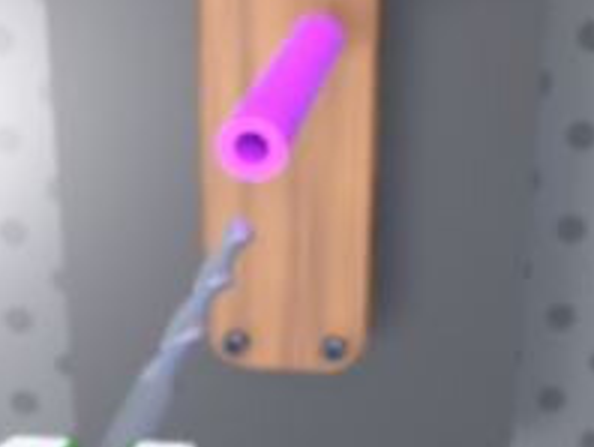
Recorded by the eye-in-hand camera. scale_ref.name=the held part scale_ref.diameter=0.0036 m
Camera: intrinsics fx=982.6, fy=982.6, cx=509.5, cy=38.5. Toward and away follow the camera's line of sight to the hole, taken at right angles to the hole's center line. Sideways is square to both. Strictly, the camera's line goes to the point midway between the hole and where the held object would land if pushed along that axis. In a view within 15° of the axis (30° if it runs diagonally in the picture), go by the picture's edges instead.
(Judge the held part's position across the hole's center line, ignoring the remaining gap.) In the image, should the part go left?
Yes
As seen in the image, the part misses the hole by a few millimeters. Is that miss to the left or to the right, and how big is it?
To the right, 3.6 mm
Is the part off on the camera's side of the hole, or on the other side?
the other side
